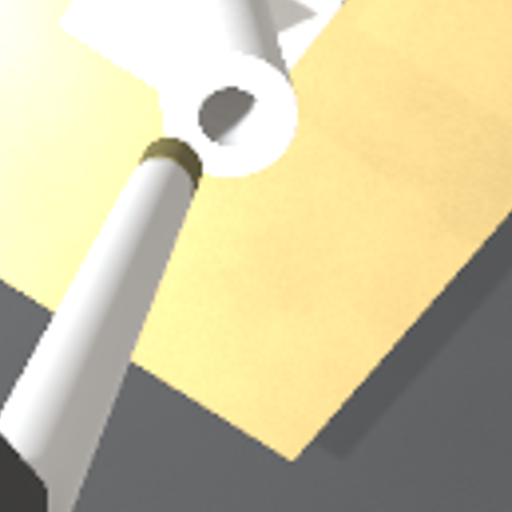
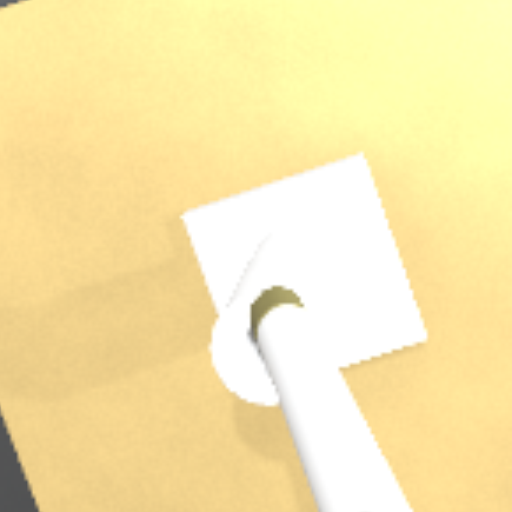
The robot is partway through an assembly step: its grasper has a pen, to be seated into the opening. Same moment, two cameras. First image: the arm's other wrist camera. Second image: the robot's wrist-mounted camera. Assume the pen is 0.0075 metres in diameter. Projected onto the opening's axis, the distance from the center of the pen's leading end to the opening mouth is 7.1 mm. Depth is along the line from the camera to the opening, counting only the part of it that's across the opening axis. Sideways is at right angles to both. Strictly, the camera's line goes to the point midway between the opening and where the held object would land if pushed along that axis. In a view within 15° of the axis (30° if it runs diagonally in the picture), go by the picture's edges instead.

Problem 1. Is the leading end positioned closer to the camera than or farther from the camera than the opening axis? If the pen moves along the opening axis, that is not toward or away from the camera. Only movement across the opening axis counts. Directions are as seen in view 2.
Closer
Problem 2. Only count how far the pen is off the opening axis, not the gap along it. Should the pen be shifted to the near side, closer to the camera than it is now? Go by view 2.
No
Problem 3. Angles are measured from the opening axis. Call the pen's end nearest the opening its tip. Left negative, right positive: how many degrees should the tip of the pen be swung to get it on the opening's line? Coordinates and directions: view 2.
12°
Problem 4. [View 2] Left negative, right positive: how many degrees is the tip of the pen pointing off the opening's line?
-12°
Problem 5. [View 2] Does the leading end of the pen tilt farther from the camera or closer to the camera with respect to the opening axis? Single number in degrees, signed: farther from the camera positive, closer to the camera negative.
+7
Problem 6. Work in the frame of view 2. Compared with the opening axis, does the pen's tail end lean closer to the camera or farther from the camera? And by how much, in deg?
7 degrees closer
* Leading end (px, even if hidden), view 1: [172, 164]
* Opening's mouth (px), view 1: [230, 117]
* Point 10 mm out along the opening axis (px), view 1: [237, 152]
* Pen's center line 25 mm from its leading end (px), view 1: [142, 230]
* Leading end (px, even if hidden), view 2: [276, 311]
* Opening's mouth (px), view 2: [269, 349]
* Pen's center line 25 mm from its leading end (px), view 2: [301, 369]
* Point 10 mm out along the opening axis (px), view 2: [259, 374]
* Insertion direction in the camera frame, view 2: [0.00, -0.11, 0.99]
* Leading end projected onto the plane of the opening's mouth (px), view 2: [282, 295]
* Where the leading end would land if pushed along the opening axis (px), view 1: [170, 139]
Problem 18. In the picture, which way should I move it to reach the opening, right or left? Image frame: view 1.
right
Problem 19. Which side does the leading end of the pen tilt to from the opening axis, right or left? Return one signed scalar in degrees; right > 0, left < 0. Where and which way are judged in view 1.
+8
